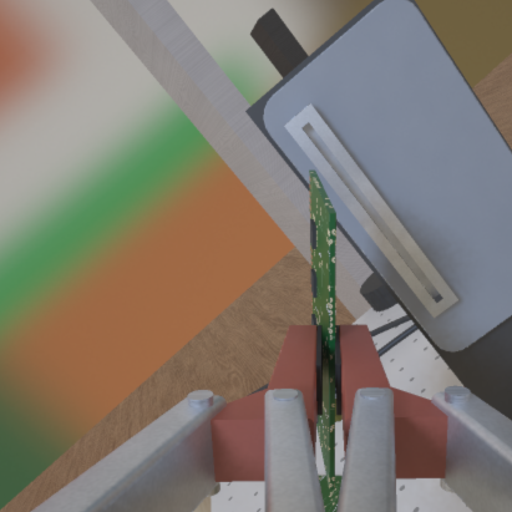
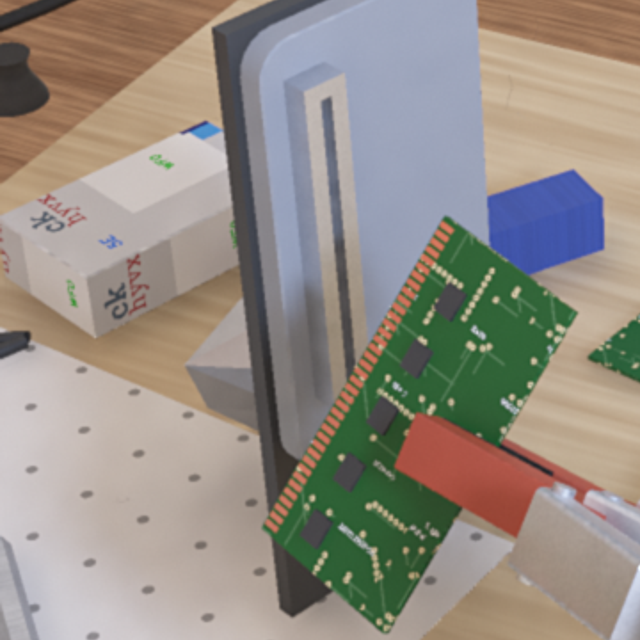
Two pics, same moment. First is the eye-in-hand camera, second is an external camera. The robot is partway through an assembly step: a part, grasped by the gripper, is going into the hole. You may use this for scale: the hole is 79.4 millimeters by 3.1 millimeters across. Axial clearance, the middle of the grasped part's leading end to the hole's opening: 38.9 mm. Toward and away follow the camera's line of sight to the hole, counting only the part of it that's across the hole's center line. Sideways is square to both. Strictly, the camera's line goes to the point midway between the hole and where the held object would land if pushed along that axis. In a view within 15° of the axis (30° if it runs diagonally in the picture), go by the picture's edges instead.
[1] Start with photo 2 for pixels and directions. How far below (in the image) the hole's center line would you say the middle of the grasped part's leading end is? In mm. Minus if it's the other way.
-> 21.6
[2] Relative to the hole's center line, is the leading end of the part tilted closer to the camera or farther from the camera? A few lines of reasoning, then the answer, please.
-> Leading end at [354, 372]
10 mm back along its center line: [385, 397]
If it were straight, that would be at [385, 392]
The difference has a component of 3.3 px farther from the camera
At about 2.98 px/mm, that's 3.3 / 2.98 = 1.1 mm
Its tail end leans asin(1.1 / 10) = 6° that way, so its leading end points closer to the camera
=> Closer
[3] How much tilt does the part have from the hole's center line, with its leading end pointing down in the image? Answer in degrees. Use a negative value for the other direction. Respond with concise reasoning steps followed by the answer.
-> Leading end at [354, 372]
10 mm back along its center line: [385, 397]
If it were straight, that would be at [385, 392]
The difference has a component of 4.9 px down in the image
At about 4.86 px/mm, that's 4.9 / 4.86 = 1.0 mm
Its tail end leans asin(1.0 / 10) = 6° that way, so its leading end points up in the image
=> -6
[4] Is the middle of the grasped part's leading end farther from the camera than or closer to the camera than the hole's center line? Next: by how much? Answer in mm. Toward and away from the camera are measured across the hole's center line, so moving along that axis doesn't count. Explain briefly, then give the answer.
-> Photo 2: leading end at [354, 372], hole at [339, 247]
Photo 1: leading end at [313, 300], hole at [376, 217]
Let g be the gap along the axis, d the offset away from photo 2's camera, and s the offset downward in photo 2
s ≈ 21.6 mm
In photo 2 it looks 16.4 mm out along the axis: 0.75 g + 0.66 d - 0.02 s = 16.4
In photo 1 it looks -28.8 mm across the axis (right is positive): 0.7 d - 0.71 s = -28.8
Solving: g = 39.4 mm, d = -19.2 mm
=> Closer, 19.2 mm
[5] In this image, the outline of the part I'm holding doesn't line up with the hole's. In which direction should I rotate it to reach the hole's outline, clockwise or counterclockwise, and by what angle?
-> Counterclockwise, 38°.
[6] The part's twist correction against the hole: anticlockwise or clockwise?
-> The twist correction is anticlockwise.
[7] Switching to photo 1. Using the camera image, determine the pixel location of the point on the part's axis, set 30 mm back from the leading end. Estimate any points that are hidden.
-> [327, 349]
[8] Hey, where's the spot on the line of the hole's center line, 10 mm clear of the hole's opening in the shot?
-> [380, 223]
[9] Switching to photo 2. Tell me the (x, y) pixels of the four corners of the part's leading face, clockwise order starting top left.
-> [439, 221], [444, 222], [269, 521], [264, 521]
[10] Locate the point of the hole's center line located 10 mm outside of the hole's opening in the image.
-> [368, 264]
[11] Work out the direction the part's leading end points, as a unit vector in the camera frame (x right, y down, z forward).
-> [-0.76, -0.49, 0.44]
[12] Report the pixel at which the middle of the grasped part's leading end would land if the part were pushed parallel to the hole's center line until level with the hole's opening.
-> [236, 299]
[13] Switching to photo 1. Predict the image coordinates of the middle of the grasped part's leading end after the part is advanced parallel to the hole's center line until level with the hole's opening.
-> [311, 266]
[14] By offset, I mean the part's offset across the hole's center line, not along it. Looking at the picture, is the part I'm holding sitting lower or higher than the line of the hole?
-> lower
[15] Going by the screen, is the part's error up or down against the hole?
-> The error is down on the screen.
